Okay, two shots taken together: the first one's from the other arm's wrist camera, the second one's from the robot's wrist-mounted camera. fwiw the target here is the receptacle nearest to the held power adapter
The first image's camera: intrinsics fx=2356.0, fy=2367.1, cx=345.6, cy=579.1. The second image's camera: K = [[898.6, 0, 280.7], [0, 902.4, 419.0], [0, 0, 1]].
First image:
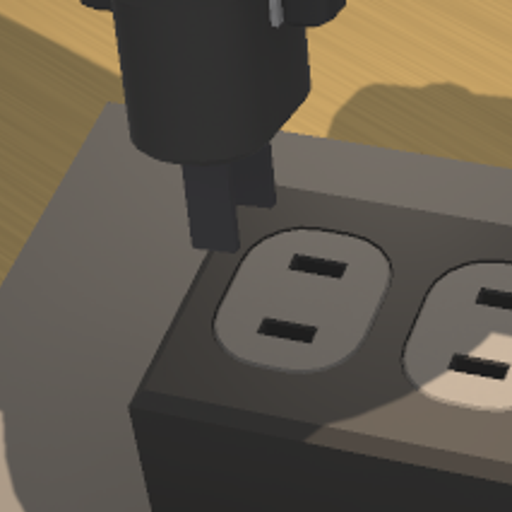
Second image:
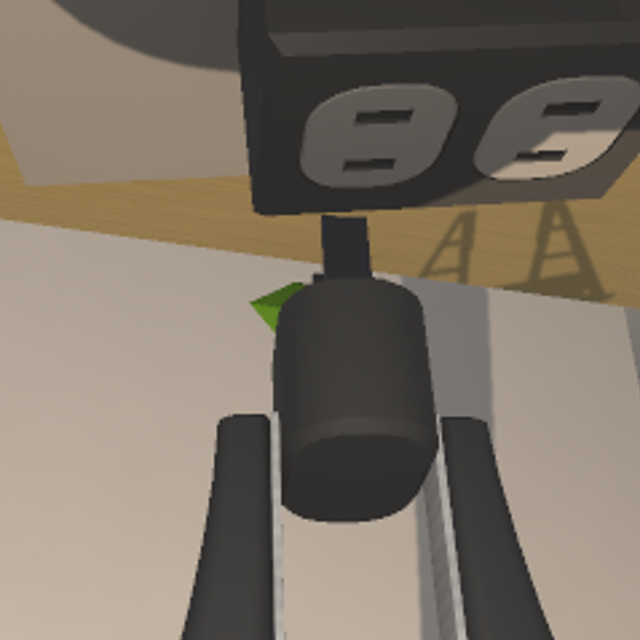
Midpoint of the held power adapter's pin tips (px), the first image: (235, 227)
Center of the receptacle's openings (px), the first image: (302, 298)
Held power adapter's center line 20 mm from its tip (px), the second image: (345, 363)
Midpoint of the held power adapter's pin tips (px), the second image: (337, 247)
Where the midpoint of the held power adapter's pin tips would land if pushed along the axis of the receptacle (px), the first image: (247, 306)

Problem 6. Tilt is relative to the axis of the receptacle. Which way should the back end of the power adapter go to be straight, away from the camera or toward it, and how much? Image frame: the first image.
Toward the camera, 15 degrees.

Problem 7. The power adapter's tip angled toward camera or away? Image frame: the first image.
toward
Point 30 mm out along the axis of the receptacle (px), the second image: (401, 335)
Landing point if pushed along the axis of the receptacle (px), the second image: (327, 156)
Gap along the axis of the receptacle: 14.8 mm

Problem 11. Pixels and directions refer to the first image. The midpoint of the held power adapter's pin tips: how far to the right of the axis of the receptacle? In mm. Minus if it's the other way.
-7.7

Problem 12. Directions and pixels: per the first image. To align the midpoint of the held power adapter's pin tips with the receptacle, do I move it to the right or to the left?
Right
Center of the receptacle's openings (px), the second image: (375, 142)
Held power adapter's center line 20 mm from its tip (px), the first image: (219, 86)
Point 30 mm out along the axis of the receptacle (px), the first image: (280, 130)
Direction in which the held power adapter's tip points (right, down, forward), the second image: [-0.02, -0.87, 0.49]

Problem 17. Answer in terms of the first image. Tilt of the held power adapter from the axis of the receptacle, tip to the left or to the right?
Left

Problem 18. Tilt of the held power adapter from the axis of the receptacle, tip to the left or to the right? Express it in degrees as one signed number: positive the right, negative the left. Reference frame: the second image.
2

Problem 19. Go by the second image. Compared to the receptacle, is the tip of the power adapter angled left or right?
Right.

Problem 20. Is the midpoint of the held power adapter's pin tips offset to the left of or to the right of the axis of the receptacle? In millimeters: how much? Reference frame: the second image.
7.4 mm left

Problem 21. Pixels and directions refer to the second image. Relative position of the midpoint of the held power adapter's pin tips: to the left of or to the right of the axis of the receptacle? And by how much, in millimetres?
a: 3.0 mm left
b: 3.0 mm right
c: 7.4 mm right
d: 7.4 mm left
d
